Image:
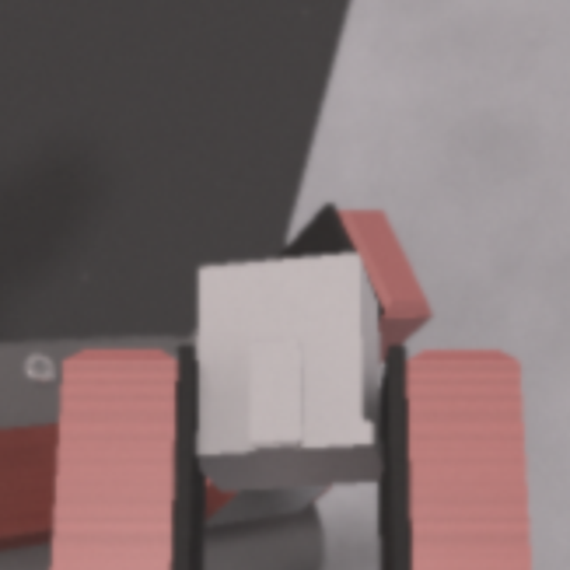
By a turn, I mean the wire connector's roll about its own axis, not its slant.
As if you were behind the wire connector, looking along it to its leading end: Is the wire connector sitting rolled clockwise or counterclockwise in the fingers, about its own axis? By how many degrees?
11.8 degrees counterclockwise
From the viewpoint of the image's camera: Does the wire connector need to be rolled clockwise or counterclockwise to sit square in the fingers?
Clockwise
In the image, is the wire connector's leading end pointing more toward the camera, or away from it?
Away
